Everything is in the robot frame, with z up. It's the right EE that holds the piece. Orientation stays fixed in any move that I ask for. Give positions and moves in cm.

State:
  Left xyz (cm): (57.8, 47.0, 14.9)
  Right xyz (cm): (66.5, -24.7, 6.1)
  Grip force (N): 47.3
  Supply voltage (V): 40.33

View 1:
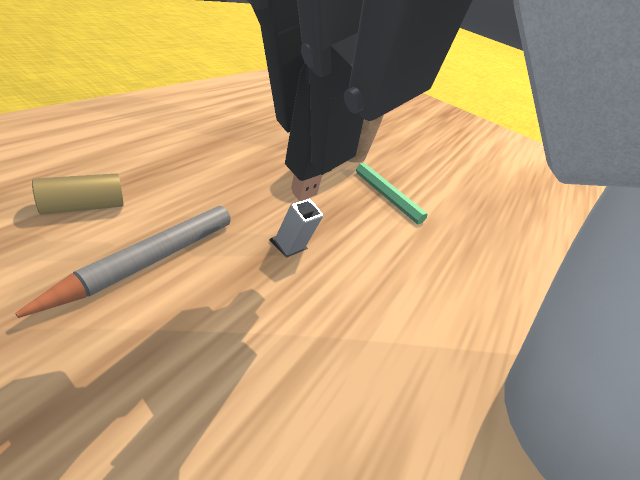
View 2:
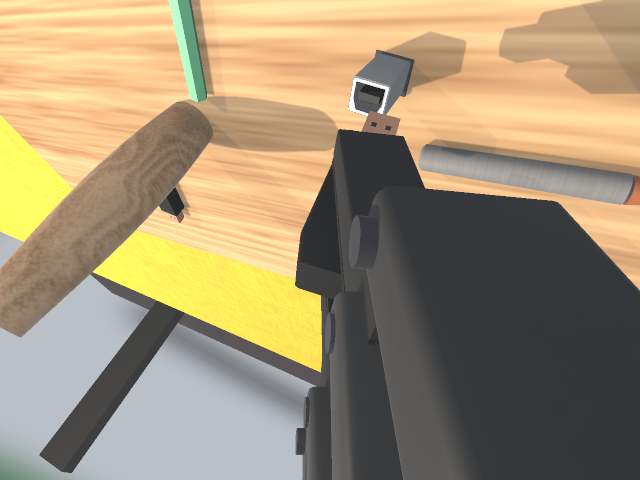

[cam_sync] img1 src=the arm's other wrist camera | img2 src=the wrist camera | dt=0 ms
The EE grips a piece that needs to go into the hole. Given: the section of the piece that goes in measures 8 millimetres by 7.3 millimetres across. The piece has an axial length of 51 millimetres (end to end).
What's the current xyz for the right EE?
(66.5, -24.7, 6.1)
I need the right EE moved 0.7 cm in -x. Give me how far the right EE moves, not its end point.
(-0.7, 0.0, 0.0)
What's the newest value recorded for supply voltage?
40.33 V
